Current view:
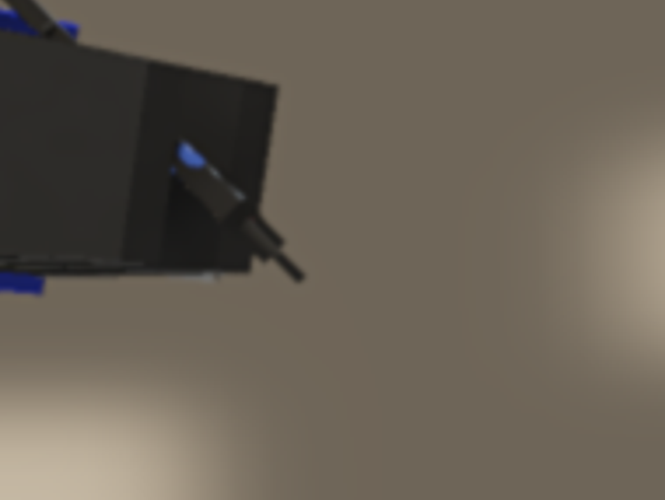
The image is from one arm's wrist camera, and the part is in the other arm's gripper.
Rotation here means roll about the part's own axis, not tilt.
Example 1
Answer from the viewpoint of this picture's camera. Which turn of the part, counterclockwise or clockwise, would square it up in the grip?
counterclockwise
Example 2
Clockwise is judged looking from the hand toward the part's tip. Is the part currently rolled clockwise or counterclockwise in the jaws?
counterclockwise
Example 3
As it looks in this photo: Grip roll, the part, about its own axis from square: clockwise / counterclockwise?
clockwise
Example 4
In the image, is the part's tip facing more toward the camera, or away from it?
toward
